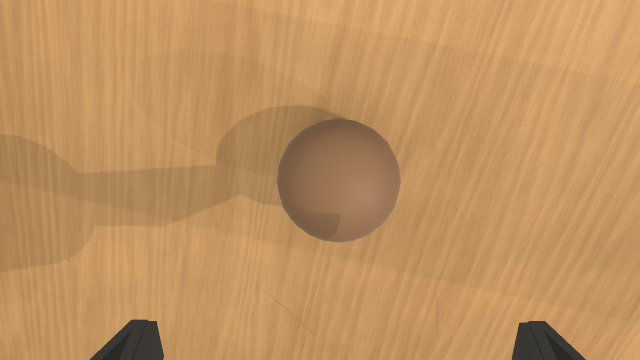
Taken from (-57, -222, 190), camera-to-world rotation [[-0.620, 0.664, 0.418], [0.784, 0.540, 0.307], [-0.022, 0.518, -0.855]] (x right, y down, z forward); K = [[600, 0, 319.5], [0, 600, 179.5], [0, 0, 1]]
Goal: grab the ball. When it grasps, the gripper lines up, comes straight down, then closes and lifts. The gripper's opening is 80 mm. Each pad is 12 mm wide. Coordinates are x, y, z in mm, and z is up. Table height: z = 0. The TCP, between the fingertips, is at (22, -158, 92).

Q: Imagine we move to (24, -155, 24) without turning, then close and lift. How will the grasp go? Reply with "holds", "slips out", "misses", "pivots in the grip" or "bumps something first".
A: holds
